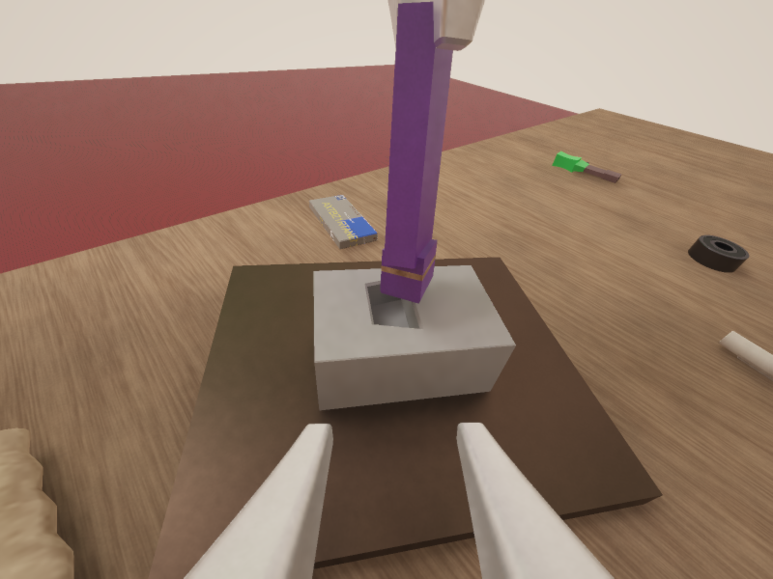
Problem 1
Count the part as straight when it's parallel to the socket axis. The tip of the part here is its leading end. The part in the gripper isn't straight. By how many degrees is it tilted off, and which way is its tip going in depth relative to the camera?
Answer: 19°, tip toward the camera
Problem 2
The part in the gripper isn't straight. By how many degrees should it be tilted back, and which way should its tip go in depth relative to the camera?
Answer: 19°, tip away from the camera
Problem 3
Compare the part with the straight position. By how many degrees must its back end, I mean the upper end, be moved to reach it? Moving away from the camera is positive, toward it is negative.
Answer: -19°
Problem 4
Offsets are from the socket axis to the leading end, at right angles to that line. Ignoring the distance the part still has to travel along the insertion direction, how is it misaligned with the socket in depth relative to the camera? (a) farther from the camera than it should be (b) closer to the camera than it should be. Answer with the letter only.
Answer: a
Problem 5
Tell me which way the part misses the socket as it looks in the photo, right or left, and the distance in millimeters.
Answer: Right, 5.0 millimeters
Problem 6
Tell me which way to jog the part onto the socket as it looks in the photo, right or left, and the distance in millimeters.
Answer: Left, 5.0 millimeters
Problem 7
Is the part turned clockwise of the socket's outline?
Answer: Yes.
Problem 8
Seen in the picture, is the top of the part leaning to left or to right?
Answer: left
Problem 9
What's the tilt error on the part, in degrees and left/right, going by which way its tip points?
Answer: 4° right
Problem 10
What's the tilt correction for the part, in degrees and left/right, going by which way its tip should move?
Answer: 4° left
